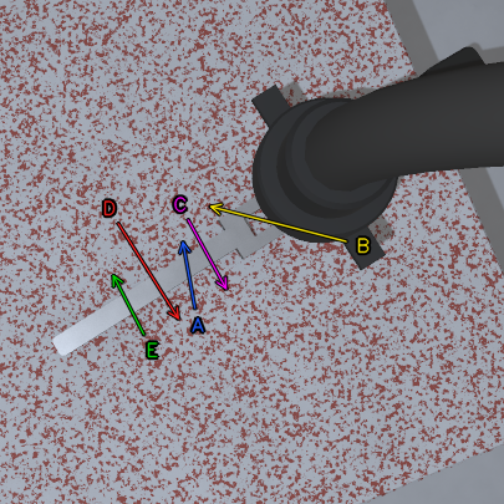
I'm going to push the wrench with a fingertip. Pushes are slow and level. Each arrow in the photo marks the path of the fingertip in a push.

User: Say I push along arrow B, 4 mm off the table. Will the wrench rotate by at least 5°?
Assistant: Yes
